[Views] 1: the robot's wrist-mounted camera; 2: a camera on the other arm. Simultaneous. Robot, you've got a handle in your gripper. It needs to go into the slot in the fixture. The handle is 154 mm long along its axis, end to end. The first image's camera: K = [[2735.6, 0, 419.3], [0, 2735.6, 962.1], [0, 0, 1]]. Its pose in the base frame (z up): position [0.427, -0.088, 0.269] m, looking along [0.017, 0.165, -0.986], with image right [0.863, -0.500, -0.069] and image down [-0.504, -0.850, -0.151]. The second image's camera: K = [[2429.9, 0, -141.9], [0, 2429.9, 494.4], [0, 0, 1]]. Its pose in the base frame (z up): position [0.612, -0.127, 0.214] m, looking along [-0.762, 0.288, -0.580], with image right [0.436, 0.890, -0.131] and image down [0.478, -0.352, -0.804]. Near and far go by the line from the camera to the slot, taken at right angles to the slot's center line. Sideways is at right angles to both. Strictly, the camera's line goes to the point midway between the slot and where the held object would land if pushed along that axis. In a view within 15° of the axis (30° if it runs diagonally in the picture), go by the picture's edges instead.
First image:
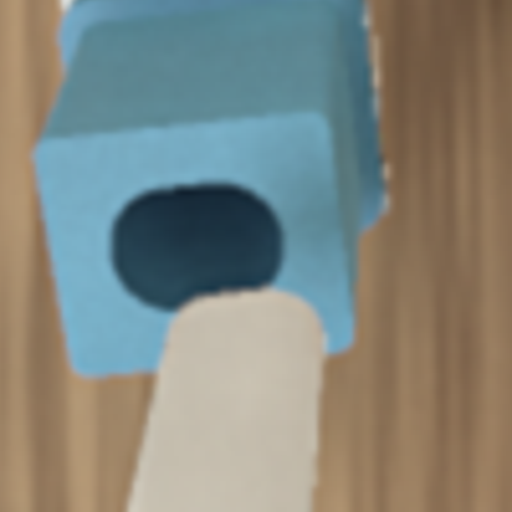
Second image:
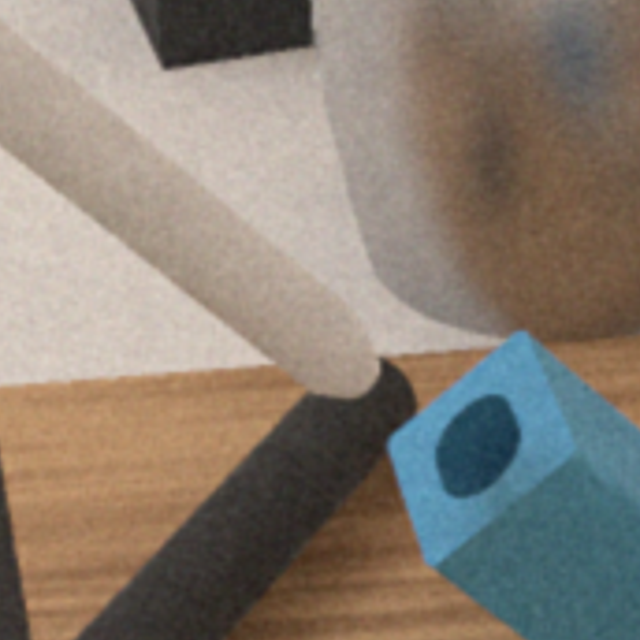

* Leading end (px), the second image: (359, 372)
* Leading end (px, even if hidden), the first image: (248, 326)
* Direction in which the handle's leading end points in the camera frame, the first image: [0.00, -0.54, 0.84]
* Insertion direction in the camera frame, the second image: [0.76, 0.53, 0.39]

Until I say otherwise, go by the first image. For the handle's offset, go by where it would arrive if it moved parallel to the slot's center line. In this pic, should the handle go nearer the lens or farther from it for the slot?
Farther

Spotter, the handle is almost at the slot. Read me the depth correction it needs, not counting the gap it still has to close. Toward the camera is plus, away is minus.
-1.6 mm
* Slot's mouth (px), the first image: (196, 247)
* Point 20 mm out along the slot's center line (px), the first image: (178, 335)
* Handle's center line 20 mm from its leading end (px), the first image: (232, 428)
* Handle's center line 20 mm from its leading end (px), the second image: (219, 259)
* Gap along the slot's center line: 19.3 mm
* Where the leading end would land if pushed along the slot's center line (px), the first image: (261, 242)
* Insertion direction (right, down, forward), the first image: [0.00, -0.54, 0.84]

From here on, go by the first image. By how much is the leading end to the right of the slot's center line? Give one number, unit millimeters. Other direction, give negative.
4.9

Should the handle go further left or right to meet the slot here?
left
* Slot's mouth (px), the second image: (476, 446)
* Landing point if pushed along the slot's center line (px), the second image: (487, 475)

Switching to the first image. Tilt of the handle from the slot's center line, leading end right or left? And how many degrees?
0.0°
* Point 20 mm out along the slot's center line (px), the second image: (346, 340)

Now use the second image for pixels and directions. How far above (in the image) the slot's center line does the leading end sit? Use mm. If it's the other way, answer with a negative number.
-1.6

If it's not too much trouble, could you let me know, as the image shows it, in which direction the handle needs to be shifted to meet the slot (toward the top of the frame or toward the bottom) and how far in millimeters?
Toward the top of the frame, 1.6 mm
